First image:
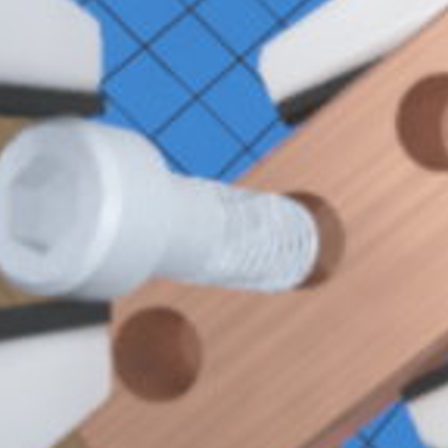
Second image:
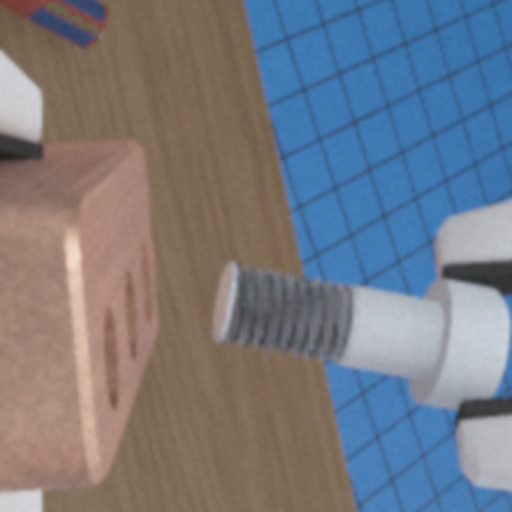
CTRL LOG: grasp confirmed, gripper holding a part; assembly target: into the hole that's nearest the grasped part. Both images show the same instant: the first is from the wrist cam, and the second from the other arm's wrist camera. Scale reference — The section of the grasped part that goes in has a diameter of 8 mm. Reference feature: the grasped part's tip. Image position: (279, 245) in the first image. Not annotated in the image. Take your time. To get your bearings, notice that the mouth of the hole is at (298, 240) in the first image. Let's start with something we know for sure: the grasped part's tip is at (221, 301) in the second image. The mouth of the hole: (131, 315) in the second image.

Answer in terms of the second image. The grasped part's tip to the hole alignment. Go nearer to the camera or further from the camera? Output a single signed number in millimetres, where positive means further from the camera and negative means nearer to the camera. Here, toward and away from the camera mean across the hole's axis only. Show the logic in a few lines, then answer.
The second image: tip at (221, 301), hole at (131, 315)
The first image: tip at (279, 245), hole at (298, 240)
Let g be the gap along the axis, d the offset away from the second image's camera, and s the offset downward in the second image
s ≈ -0.8 mm
In the second image it looks 8.3 mm out along the axis: 0.99 g + 0.11 d = 8.3
In the first image it looks 1.5 mm out along the axis: 0.35 g + 0.88 d + 0.33 s = 1.5
Solving: g = 8.5 mm, d = -1.4 mm
So: 1.4
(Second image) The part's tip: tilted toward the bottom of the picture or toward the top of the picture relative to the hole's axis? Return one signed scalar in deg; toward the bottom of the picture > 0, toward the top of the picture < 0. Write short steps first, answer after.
Tip at (221, 301)
20 mm back along its center line: (422, 339)
If it were straight, that would be at (433, 288)
The difference has a component of 50.6 px toward the bottom of the picture
At about 10.42 px/mm, that's 50.6 / 10.42 = 4.9 mm
Its rear end leans asin(4.9 / 20) = 14° that way, so its tip points toward the top of the picture
So: -14
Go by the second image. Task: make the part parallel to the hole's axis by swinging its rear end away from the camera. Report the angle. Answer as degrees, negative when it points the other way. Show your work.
If it were straight, the part would be seen about 88° from end-on
It's seen about 98° from end-on
Its rear end leans 98 - 88 = 10° further from the camera, so its tip points nearer to the camera
So: -10
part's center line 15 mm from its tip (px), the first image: (157, 224)
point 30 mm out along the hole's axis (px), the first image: (144, 255)
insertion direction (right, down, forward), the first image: [0.20, 0.01, 0.98]
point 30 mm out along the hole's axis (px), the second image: (447, 296)
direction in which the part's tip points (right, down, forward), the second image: [-0.95, -0.18, -0.25]
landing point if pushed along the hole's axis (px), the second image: (129, 307)
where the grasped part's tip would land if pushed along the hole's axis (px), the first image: (315, 242)
